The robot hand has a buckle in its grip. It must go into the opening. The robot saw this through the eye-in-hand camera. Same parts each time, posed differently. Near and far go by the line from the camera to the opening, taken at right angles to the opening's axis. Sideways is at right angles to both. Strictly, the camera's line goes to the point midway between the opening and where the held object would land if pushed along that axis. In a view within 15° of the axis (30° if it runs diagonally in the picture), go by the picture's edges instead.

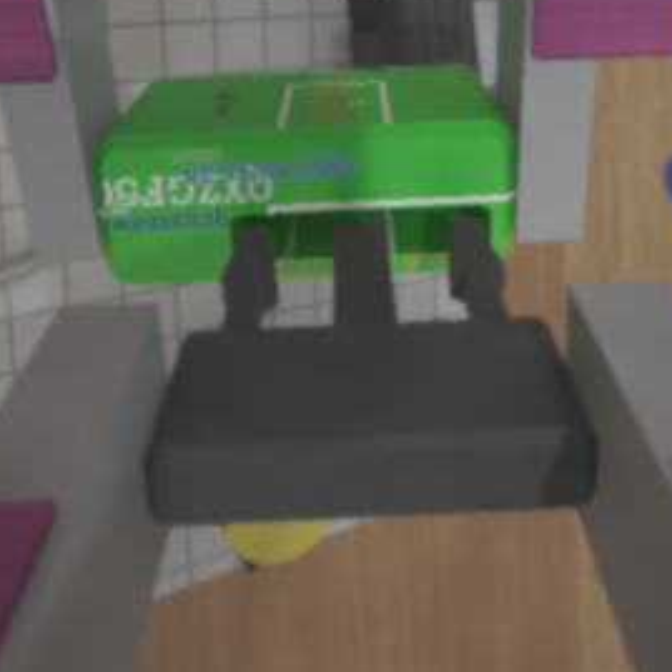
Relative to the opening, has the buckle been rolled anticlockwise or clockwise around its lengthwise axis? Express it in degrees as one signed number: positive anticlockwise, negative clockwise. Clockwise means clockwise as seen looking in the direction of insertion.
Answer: 0
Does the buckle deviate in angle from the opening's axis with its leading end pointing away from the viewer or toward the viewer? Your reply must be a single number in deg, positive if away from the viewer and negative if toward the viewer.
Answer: 0
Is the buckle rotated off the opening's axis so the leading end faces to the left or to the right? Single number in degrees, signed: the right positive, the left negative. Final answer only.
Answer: 0
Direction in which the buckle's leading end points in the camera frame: [-0.02, -0.30, 0.95]

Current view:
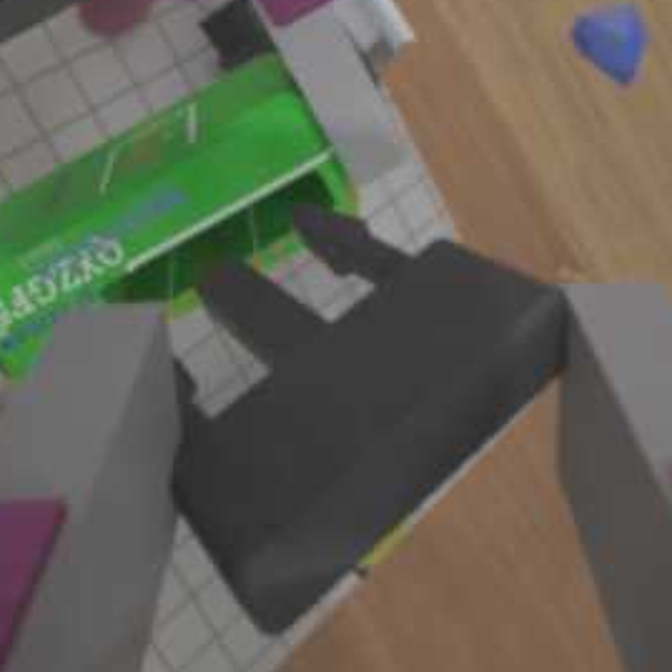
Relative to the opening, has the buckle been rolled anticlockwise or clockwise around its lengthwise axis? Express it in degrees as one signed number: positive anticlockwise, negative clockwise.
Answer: -1
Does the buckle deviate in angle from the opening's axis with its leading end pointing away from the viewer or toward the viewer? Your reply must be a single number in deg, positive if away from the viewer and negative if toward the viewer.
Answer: 4
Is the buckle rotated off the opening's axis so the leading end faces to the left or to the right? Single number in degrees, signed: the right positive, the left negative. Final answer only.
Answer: -20
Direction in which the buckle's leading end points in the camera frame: [-0.50, -0.15, 0.85]

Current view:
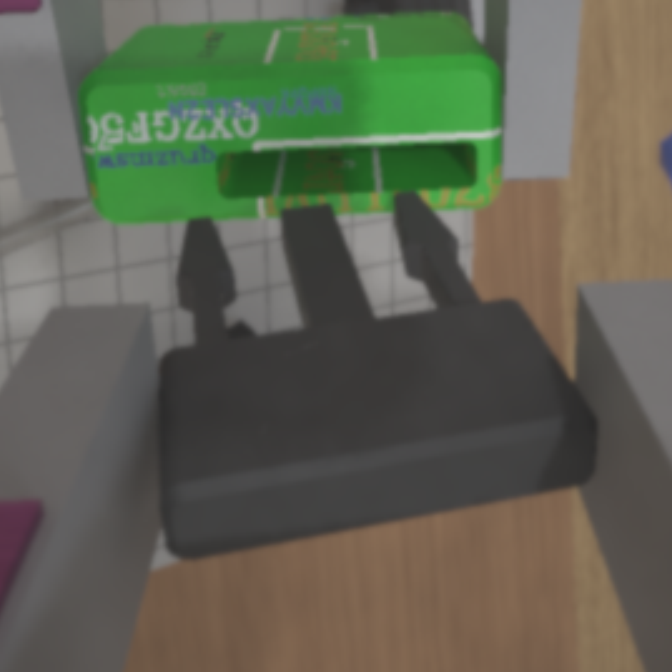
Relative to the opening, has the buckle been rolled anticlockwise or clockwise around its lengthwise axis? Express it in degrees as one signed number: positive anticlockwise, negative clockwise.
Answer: 0
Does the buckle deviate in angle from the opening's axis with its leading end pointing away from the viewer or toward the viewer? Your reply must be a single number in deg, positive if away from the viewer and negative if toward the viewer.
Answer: -4
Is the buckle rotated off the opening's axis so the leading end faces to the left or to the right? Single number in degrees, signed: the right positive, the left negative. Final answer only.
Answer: -11
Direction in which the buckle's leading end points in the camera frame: [-0.21, -0.37, 0.90]

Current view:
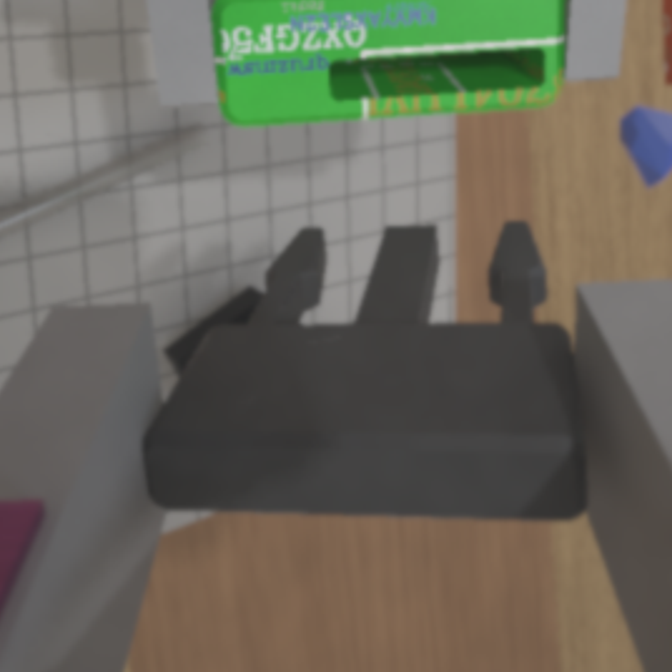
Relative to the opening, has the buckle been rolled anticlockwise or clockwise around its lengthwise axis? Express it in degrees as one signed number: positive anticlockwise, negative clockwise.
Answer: 3
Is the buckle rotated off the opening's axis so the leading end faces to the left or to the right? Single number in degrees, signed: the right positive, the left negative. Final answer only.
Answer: 13
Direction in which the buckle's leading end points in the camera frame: [0.16, -0.29, 0.94]

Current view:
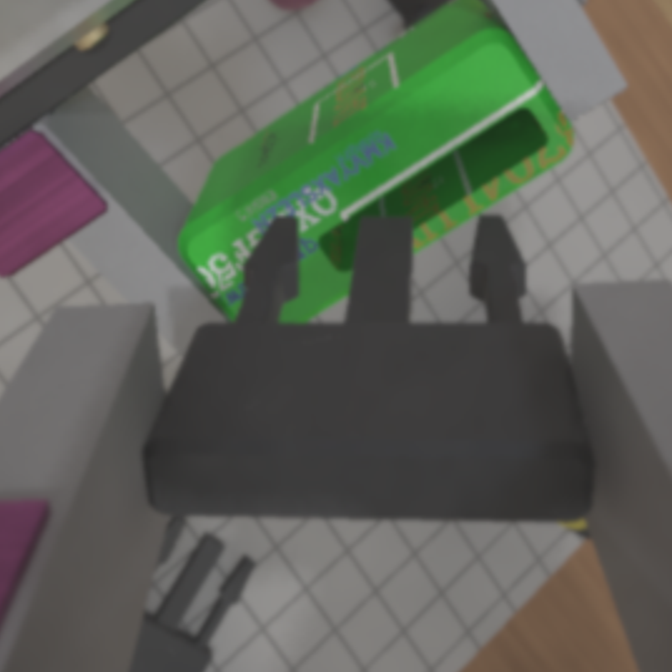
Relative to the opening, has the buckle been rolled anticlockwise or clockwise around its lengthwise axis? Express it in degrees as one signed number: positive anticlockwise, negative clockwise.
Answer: -32
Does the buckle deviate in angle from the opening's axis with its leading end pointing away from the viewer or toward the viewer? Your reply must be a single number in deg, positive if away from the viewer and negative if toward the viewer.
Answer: -2
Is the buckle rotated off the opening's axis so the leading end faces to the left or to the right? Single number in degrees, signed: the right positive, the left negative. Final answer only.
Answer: 5
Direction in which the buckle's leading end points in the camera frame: [0.07, -0.32, 0.94]

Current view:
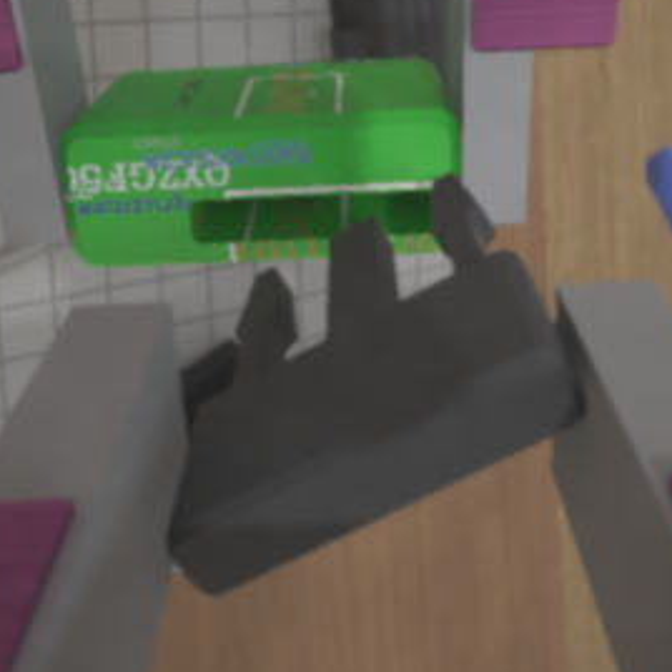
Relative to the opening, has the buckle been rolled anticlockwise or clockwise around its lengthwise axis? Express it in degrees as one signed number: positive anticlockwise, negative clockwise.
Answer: 27
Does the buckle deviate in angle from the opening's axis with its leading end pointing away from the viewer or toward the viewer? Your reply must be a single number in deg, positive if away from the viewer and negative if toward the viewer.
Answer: 0
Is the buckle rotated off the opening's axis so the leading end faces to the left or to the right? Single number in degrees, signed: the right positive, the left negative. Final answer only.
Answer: 0
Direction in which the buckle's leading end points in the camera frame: [-0.02, -0.30, 0.95]

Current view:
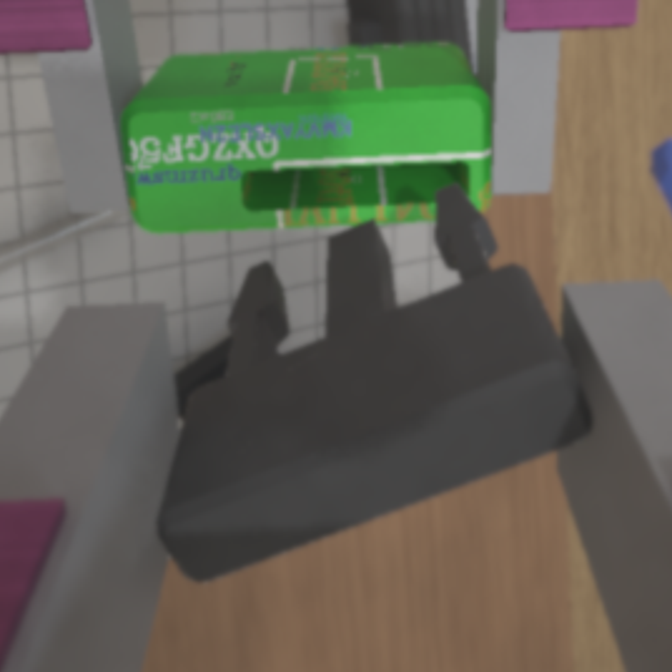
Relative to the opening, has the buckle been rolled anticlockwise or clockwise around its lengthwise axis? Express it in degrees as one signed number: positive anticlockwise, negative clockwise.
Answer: 21
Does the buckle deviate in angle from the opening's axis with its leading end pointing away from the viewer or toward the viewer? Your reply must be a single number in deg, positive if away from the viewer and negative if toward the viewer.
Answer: 1
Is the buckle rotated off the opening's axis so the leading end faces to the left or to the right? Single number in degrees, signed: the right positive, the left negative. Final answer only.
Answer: -1
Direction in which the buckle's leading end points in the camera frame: [-0.03, -0.29, 0.96]

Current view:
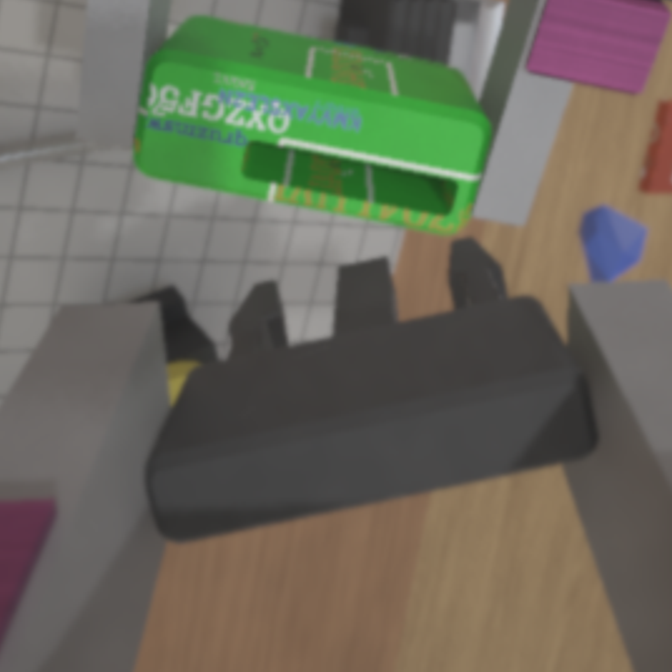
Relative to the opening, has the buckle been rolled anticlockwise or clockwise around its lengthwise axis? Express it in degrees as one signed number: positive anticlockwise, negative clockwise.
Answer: 25
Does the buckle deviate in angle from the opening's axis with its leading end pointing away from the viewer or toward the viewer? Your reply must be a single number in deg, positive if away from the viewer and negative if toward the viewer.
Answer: 9
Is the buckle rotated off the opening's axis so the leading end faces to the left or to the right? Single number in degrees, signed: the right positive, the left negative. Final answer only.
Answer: 1
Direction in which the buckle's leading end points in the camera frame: [0.00, -0.15, 0.99]
